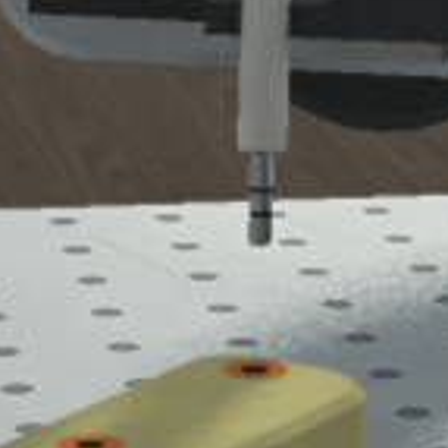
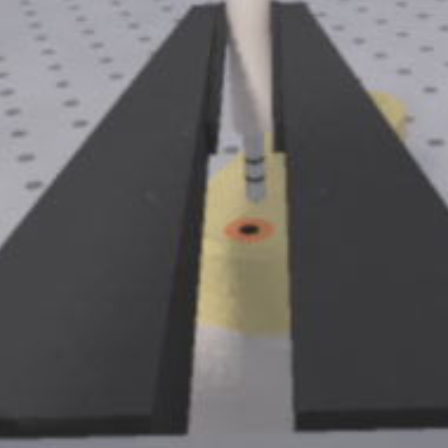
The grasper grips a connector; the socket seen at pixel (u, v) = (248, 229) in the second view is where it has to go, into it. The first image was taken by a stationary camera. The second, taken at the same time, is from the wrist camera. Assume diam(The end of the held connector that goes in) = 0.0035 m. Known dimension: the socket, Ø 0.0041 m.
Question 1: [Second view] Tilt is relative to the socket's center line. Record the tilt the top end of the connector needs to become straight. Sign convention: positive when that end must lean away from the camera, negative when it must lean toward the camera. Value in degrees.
6.6°

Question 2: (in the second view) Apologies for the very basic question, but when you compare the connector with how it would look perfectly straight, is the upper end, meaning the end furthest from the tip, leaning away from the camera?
No

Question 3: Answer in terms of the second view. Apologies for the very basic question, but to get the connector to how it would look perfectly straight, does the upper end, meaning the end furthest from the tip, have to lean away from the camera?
Yes

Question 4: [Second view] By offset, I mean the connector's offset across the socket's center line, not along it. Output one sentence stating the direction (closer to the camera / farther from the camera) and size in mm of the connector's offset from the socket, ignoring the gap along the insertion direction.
The connector is 15.1 mm closer to the camera.

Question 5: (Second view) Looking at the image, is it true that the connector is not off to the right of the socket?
No

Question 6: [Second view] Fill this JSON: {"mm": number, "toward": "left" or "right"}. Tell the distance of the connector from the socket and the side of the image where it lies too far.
{"mm": 1.4, "toward": "right"}

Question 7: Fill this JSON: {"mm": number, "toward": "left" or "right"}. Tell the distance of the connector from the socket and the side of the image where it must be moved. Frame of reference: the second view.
{"mm": 1.4, "toward": "left"}
